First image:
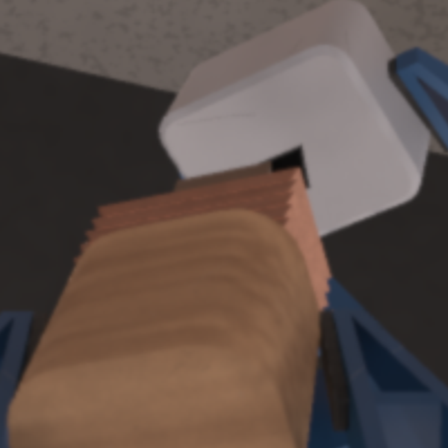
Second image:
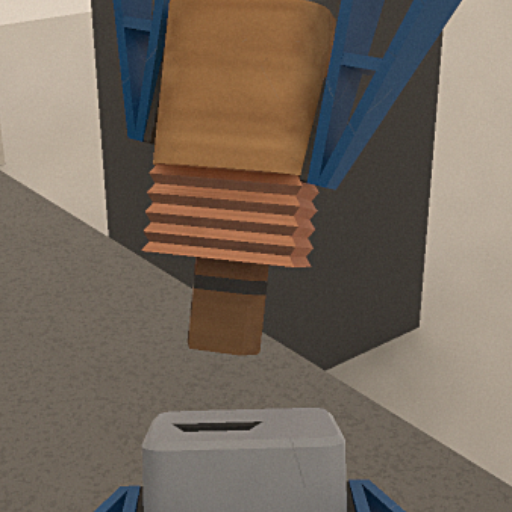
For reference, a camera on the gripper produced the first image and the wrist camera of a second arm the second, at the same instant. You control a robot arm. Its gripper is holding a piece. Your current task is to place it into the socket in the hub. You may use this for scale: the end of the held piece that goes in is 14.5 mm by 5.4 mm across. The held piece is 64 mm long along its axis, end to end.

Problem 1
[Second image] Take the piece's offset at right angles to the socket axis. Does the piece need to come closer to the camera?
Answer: Yes.
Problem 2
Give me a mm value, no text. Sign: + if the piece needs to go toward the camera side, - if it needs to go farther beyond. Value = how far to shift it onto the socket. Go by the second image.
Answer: 6.8
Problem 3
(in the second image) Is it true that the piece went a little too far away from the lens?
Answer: Yes
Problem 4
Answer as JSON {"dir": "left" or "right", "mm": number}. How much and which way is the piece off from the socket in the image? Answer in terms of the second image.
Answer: {"dir": "right", "mm": 0.7}
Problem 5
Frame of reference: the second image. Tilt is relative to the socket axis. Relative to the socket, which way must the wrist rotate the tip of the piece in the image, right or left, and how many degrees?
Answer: Right, 7 degrees
